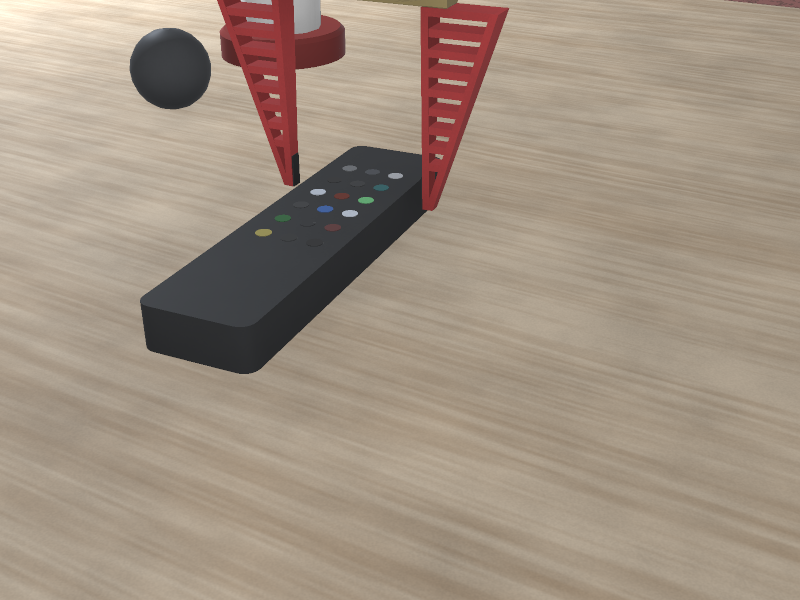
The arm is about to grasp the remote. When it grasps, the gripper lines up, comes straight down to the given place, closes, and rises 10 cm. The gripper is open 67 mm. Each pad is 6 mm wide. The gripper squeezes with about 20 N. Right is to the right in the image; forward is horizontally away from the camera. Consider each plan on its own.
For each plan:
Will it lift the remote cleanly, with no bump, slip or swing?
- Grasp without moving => Yes.
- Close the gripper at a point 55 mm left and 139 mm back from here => No.
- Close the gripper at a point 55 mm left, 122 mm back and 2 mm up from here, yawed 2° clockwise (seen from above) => Yes.
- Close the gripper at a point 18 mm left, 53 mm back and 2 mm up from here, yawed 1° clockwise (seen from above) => Yes.
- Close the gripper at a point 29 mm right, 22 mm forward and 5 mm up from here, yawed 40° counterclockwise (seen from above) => No.
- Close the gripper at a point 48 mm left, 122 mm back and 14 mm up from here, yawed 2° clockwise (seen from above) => No.
